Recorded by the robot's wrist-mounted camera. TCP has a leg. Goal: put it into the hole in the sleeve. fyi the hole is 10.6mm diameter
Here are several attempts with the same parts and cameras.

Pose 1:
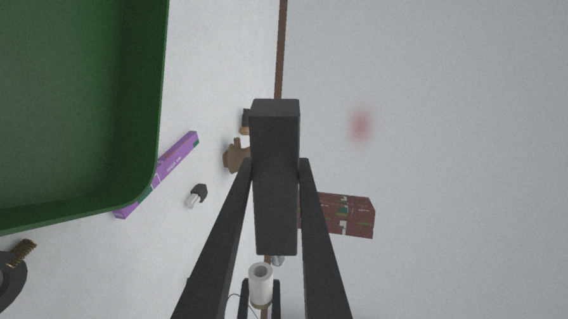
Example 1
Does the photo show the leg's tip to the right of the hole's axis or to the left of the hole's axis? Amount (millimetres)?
right, 12.6 mm
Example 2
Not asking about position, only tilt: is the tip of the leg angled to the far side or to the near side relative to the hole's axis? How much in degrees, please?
far side, 9°
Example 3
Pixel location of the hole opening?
[260, 271]
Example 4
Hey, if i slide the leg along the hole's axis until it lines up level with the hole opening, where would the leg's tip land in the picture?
[277, 272]
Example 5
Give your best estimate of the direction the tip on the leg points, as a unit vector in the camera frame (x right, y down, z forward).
[0.00, 0.84, 0.54]

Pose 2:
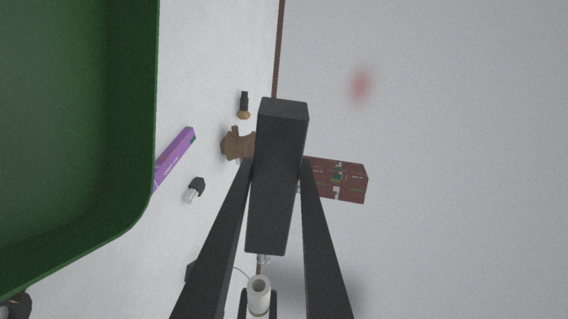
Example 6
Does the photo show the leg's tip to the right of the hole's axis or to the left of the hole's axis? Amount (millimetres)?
right, 3.0 mm
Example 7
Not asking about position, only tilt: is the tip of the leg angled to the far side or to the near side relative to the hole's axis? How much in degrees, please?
far side, 1°
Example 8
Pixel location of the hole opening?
[258, 285]
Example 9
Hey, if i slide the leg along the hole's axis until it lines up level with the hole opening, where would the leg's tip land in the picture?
[262, 282]
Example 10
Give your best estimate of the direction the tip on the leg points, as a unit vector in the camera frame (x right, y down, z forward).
[-0.13, 0.83, 0.54]
